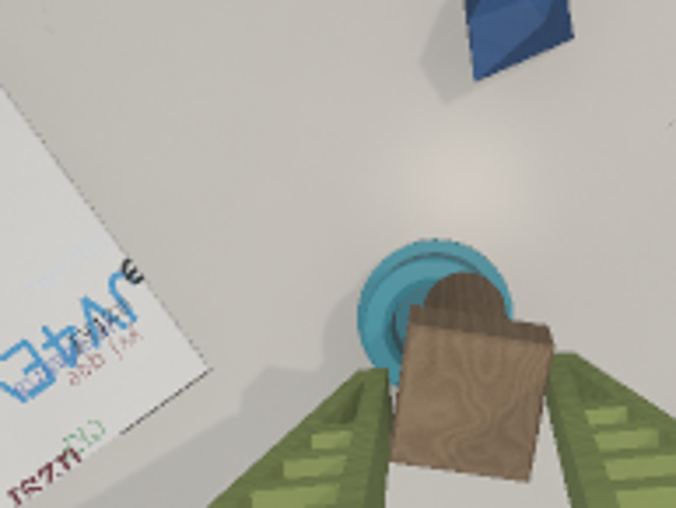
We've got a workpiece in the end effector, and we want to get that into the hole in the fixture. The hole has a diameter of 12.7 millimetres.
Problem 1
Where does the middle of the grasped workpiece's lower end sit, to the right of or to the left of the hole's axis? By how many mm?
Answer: right, 4.7 mm

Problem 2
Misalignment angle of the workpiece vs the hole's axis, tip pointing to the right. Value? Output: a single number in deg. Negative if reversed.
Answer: -1

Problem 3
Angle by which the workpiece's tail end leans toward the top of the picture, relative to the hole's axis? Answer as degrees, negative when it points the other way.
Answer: -8

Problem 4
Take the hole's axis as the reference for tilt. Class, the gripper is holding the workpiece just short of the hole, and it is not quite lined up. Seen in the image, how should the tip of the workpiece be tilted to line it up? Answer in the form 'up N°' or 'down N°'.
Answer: down 8°

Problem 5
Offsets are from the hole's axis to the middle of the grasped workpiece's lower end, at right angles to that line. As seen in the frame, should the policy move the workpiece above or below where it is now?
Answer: Below

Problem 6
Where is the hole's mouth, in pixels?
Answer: (432, 328)

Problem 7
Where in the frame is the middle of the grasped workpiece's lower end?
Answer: (464, 312)

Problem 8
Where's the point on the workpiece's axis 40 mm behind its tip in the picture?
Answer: (469, 397)

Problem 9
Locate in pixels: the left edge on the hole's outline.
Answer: (390, 328)

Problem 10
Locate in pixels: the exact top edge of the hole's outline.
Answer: (432, 286)

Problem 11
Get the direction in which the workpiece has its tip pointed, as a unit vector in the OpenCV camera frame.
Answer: [-0.02, -0.23, 0.97]

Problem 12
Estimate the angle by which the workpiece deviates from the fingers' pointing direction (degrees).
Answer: 0°

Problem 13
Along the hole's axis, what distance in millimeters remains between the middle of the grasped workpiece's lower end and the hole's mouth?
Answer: Unclear from nearly end-on: roughly 0 to 8 mm. A side view would help.

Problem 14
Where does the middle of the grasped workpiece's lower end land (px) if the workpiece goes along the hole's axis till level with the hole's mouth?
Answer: (464, 311)
